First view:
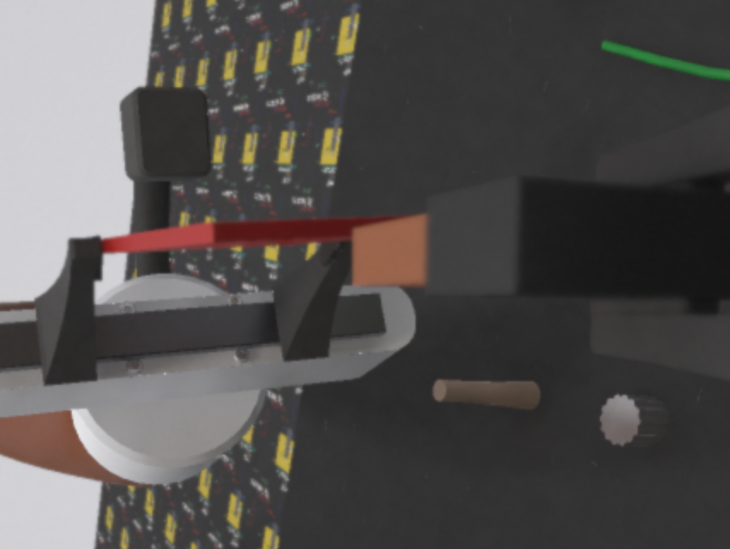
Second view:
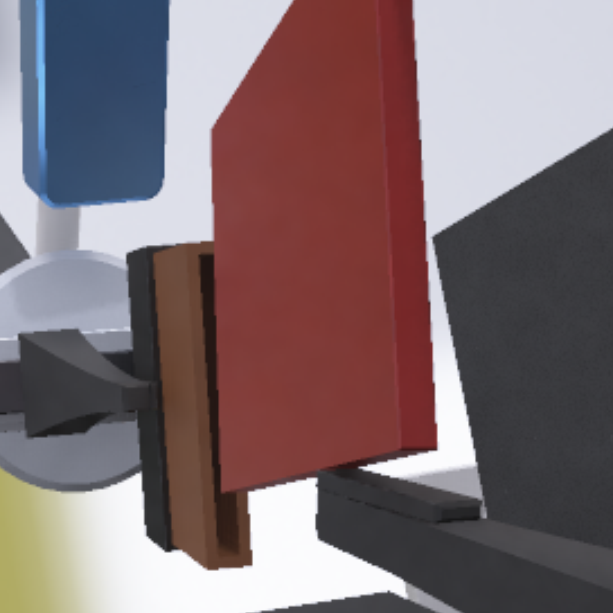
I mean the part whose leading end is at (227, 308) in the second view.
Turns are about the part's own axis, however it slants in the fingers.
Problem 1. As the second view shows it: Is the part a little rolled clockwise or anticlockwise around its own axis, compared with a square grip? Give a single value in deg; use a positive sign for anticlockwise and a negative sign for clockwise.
0.3
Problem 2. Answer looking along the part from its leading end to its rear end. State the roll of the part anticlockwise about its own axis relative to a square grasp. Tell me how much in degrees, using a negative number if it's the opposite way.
-0.3
